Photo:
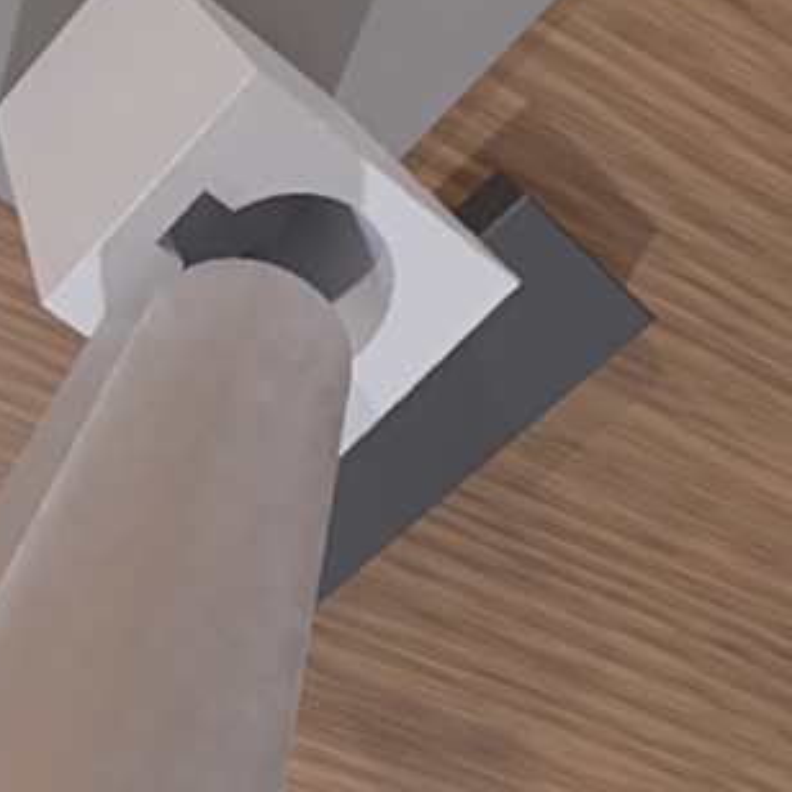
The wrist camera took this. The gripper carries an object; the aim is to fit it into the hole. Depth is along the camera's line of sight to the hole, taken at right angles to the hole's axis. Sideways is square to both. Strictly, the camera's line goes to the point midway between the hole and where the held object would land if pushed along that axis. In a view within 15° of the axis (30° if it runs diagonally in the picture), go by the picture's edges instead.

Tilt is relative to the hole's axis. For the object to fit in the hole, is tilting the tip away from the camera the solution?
No

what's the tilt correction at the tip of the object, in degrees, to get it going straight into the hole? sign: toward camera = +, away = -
+15°

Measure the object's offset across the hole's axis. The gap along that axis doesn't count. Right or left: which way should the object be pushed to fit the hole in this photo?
It should be pushed to the right.

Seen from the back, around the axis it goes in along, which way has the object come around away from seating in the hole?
Counterclockwise

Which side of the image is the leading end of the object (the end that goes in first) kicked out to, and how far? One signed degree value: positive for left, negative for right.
-20°
